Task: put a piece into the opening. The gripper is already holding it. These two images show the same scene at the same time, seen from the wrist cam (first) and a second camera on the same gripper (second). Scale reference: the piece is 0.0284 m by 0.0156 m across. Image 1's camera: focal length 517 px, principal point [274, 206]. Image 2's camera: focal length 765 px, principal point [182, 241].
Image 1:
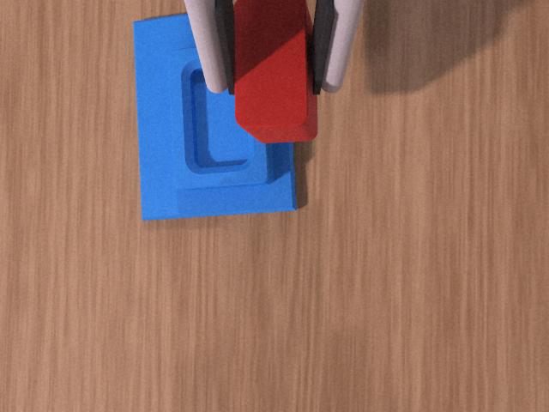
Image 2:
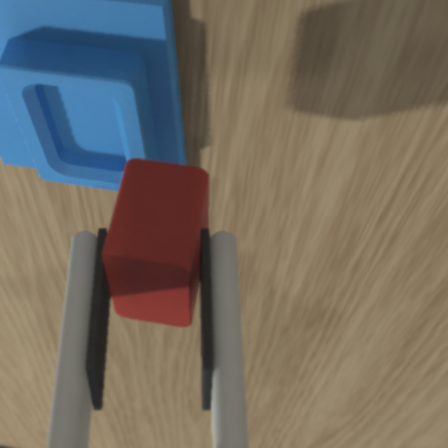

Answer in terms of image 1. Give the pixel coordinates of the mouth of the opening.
[216, 114]

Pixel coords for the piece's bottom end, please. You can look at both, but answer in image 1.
[285, 85]

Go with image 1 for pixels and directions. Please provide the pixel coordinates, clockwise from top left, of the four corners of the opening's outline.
[187, 67], [242, 60], [247, 163], [192, 168]

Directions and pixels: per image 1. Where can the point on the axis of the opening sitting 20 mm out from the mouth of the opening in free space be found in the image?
[191, 97]

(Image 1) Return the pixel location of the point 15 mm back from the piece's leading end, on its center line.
[274, 66]

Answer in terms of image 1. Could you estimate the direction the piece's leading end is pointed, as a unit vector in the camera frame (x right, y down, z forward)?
[0.18, 0.05, 0.98]

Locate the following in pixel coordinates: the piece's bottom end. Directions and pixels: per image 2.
[170, 202]

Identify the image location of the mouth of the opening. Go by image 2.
[81, 137]

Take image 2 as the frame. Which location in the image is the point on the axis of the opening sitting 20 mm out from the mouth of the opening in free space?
[55, 219]

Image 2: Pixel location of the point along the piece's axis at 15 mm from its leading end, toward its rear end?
[154, 269]

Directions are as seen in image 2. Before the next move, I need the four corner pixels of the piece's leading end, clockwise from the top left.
[125, 155], [209, 167], [208, 242], [136, 231]

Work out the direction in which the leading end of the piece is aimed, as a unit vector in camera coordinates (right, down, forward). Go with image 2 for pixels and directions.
[0.18, -0.87, 0.46]

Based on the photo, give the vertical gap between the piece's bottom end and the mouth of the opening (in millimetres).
13.5

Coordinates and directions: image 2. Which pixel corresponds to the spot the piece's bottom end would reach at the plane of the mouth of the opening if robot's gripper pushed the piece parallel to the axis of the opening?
[183, 146]

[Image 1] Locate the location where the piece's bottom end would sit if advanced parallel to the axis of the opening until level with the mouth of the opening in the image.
[294, 98]

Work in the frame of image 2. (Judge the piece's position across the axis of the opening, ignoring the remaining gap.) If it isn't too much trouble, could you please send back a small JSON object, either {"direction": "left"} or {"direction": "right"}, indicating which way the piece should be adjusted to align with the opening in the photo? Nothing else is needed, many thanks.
{"direction": "left"}

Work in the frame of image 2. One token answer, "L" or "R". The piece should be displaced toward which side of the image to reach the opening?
L

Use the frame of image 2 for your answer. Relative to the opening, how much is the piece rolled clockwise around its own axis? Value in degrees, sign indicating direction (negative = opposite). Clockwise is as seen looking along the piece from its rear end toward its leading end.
2.1

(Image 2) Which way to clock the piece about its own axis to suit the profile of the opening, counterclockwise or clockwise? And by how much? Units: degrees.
2.1° counterclockwise

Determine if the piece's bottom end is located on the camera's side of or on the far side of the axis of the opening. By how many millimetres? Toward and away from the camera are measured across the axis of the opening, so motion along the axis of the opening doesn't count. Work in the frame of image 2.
8.1 mm to the camera's side

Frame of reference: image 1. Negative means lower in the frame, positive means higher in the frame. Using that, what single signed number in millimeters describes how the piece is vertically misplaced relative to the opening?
+3.4 mm

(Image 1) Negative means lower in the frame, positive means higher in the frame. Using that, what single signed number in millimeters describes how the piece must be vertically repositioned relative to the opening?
-3.4 mm
